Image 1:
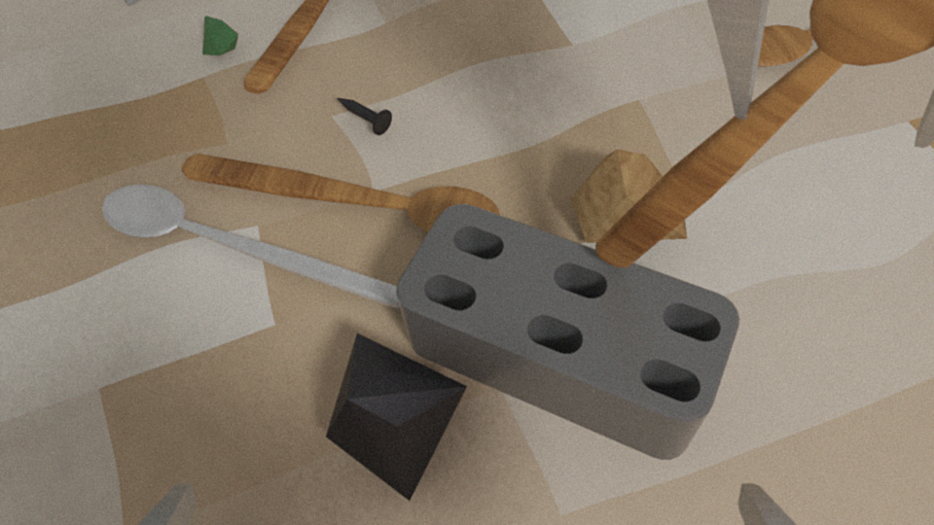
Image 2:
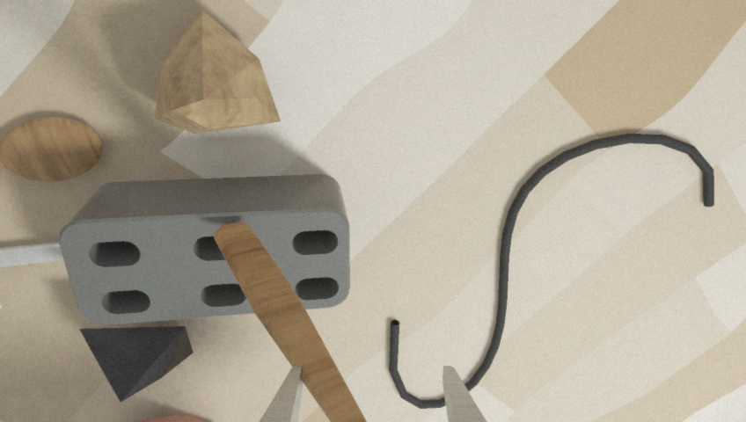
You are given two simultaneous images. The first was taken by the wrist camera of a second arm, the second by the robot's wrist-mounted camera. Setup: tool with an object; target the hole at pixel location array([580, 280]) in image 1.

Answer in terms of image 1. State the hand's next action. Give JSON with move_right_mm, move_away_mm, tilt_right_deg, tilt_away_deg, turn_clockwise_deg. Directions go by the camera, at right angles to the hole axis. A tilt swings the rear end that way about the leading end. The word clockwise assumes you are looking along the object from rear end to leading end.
{"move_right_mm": -8.3, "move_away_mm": -8.9, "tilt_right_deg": -20, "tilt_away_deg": 5, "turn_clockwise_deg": 1}

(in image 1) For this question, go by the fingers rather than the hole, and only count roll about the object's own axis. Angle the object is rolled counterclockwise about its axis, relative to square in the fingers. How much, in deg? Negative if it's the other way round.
0
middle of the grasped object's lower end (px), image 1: (608, 258)
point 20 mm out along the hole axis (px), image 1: (584, 248)
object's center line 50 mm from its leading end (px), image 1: (683, 190)
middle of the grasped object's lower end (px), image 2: (229, 228)
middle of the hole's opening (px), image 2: (217, 248)
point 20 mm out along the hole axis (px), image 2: (211, 274)
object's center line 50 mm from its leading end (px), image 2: (270, 294)
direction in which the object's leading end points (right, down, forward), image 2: [-0.48, -0.39, 0.79]
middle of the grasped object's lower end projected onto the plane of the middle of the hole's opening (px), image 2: (230, 224)
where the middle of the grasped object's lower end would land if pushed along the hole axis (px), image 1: (607, 263)

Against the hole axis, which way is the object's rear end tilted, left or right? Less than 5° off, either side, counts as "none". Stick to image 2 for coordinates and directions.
right

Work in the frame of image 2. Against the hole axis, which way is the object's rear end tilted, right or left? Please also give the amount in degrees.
right, 19°
